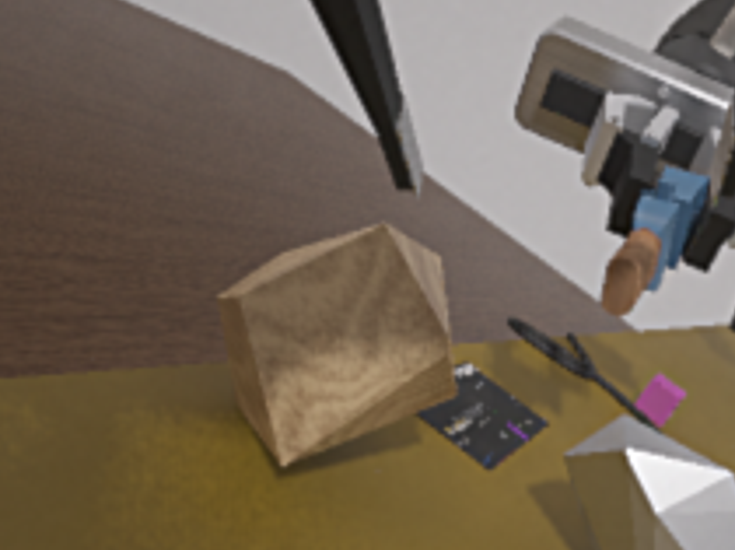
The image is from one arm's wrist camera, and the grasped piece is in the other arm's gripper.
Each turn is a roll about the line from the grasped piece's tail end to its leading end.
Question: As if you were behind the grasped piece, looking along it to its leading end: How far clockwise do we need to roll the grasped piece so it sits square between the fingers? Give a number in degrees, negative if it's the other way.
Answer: -13
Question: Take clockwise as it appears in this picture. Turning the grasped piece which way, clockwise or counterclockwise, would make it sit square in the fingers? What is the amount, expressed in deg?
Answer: Clockwise, 13°
